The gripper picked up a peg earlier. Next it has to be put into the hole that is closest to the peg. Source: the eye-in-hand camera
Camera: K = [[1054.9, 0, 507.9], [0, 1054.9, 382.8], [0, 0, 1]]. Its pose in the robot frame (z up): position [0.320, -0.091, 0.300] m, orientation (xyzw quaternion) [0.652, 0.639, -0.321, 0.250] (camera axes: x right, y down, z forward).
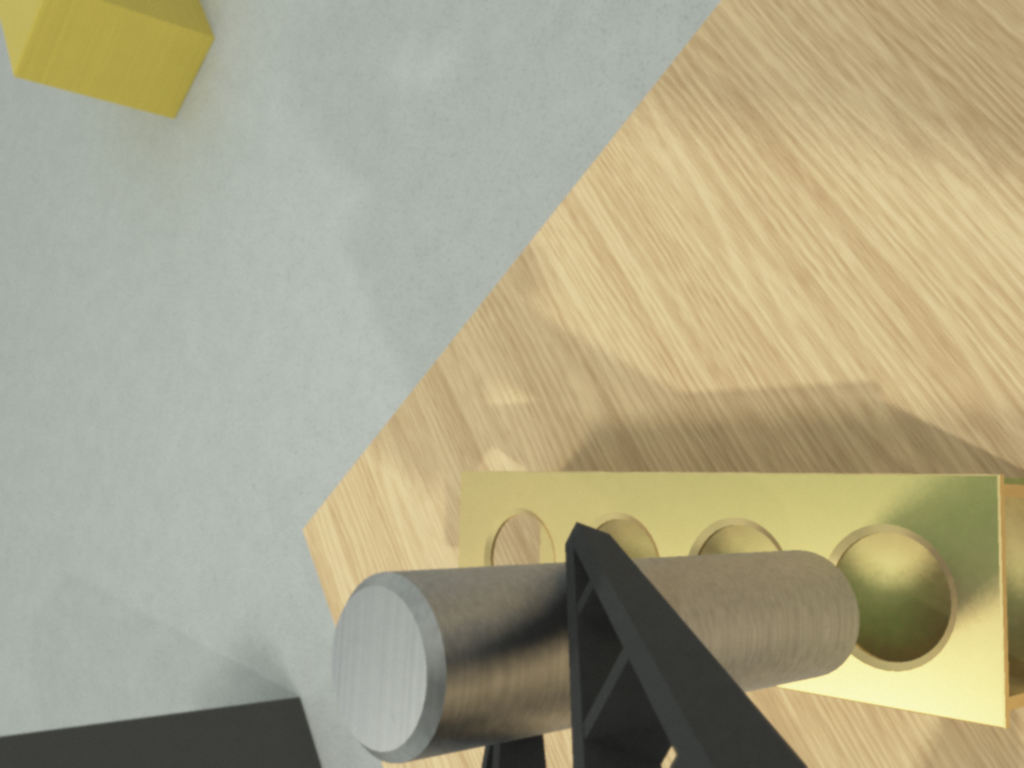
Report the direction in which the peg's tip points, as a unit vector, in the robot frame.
[-0.01, -0.01, -1.00]

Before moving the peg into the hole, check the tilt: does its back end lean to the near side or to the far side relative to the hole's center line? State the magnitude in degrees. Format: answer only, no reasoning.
0 degrees

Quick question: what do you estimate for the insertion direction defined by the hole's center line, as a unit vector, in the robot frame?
[0.00, 0.00, -1.00]

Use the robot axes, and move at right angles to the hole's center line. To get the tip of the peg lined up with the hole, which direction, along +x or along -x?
-x

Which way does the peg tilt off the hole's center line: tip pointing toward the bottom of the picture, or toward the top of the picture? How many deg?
0 degrees

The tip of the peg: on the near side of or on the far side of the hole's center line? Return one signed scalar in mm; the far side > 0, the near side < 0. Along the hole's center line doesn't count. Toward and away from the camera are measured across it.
7
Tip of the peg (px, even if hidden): (806, 612)
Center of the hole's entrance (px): (885, 597)
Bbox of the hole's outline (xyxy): [828, 532, 948, 663]
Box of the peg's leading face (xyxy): [761, 558, 855, 667]
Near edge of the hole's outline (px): (947, 590)
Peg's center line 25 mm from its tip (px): (742, 620)
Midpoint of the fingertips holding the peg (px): (551, 613)
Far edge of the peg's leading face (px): (761, 617)
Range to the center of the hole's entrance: 27.3 cm
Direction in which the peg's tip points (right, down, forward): [0.73, 0.08, 0.68]
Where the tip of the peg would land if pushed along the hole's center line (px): (860, 606)
